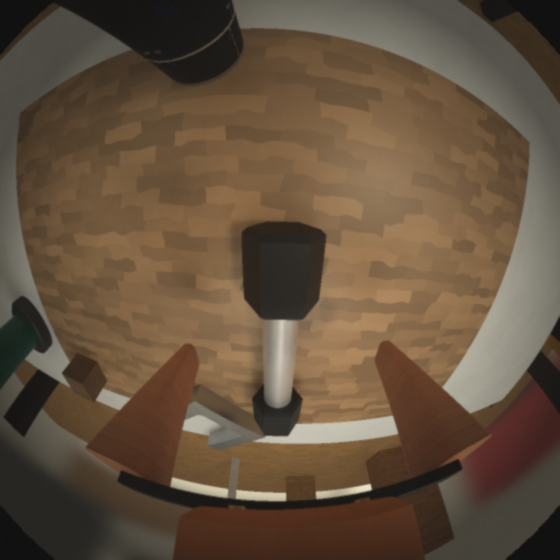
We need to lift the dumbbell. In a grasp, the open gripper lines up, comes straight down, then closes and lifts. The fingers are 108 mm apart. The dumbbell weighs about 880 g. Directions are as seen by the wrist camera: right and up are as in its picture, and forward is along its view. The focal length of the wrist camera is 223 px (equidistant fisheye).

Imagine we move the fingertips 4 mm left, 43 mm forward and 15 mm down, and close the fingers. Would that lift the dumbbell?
Yes
